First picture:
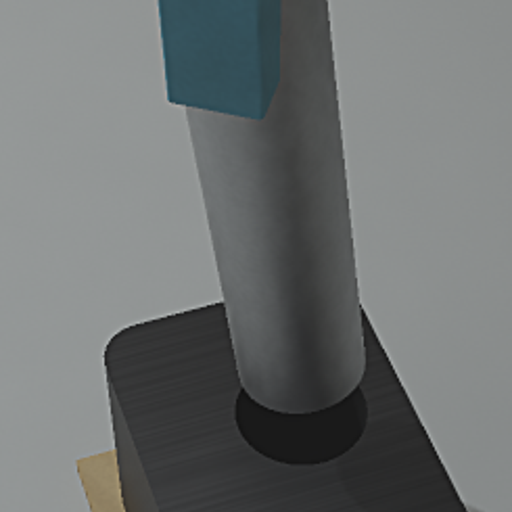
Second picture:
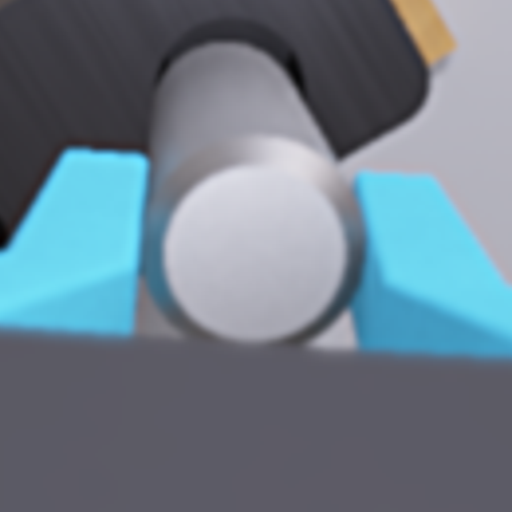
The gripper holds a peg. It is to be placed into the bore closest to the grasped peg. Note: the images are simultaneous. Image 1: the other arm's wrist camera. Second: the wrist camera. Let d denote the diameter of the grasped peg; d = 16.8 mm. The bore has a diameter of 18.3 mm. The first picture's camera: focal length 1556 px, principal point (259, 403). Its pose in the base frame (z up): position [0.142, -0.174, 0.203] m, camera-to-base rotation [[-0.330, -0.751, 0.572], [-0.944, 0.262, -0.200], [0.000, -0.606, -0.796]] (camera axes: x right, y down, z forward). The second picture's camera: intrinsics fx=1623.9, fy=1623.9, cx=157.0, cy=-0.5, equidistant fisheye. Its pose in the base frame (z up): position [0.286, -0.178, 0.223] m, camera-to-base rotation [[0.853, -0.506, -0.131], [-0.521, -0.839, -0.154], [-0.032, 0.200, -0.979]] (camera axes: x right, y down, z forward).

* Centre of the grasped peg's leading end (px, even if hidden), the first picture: (303, 373)
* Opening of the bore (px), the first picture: (301, 410)
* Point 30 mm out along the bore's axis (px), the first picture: (306, 262)
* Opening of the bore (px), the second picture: (230, 90)
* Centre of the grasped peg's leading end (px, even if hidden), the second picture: (224, 113)
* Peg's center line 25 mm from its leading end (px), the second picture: (232, 148)
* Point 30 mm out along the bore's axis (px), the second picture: (234, 164)
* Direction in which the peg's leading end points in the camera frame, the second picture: [0.01, -0.07, 1.00]
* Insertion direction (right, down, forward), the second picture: [0.03, -0.20, 0.98]
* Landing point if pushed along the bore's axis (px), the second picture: (224, 92)
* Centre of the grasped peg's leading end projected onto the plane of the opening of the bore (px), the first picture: (301, 415)

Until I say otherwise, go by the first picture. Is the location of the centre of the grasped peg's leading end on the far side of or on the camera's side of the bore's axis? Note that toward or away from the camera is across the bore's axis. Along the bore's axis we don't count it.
Camera's side

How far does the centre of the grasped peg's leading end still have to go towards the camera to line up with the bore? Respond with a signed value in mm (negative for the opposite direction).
-0.8

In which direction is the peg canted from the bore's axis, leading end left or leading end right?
Right

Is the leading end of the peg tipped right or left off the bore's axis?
Right

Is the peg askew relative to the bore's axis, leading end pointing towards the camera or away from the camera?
Towards

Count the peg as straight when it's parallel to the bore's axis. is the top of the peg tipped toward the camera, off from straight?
no
